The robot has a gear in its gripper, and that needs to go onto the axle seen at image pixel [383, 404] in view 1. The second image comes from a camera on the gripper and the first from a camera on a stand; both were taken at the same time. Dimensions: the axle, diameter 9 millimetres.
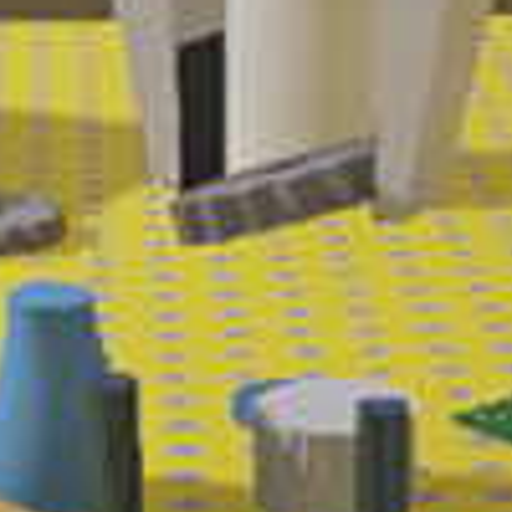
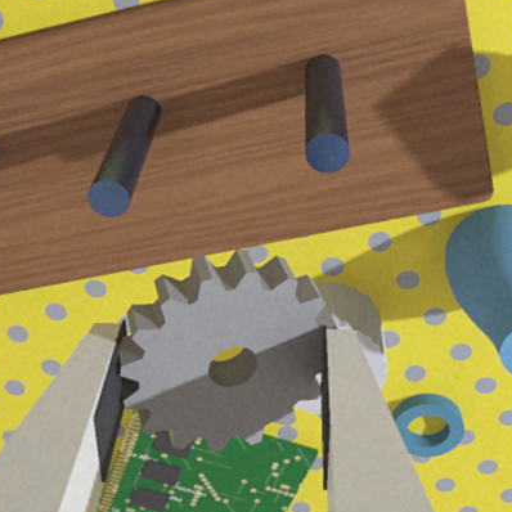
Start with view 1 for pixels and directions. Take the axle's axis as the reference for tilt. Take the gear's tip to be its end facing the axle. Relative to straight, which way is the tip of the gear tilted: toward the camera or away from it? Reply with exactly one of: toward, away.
toward
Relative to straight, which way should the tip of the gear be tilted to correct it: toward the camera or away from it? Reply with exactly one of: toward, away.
away
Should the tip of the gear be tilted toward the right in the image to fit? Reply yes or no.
no
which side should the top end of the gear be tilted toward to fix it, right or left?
right
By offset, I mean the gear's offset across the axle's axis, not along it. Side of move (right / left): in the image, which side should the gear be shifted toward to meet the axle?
Right
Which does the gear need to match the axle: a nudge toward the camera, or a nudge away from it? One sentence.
It needs a nudge toward the camera.
